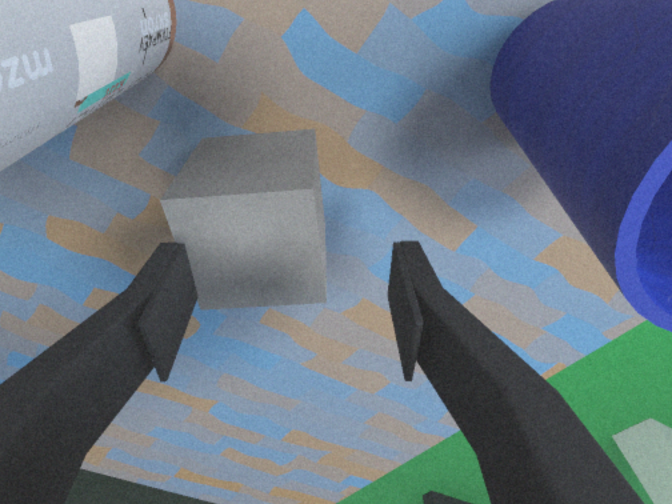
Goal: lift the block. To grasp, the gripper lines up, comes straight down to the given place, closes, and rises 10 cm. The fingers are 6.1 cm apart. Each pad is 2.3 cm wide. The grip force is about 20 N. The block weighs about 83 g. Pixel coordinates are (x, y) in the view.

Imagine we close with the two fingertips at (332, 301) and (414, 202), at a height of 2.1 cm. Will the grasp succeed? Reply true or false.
false
